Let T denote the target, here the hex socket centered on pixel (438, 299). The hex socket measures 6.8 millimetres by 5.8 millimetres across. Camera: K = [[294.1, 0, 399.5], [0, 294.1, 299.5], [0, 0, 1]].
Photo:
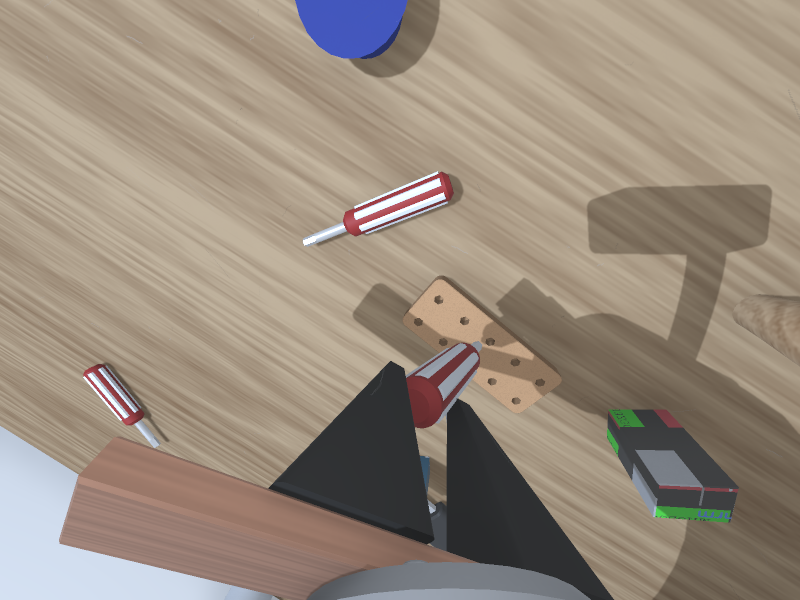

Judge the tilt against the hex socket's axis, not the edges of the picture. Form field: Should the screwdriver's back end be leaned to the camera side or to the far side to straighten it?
The back end should be leaned 16° to the far side.
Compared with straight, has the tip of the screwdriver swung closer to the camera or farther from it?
farther
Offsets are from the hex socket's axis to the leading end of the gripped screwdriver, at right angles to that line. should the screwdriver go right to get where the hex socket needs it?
no
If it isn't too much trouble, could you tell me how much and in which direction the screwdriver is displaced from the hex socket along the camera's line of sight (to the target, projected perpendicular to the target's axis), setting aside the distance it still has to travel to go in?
25 mm away from the camera
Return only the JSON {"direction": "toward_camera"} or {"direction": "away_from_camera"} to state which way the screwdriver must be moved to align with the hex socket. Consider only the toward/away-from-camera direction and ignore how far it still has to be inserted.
{"direction": "toward_camera"}
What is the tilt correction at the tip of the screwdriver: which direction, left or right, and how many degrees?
Left, 14°
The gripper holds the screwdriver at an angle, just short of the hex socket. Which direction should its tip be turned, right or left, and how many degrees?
Left, 14 degrees
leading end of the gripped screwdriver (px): (477, 345)
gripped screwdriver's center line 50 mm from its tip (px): (457, 364)
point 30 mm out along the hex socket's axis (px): (434, 317)
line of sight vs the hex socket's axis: 20 deg
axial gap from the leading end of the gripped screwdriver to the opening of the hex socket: 12 mm
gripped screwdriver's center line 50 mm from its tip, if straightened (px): (482, 395)
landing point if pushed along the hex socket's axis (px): (476, 337)
